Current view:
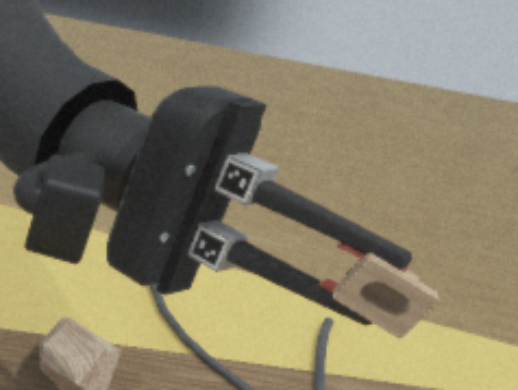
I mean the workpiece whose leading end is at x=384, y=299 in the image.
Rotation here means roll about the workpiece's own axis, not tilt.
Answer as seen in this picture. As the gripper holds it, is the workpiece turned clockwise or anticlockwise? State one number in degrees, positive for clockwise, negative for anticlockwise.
14.4
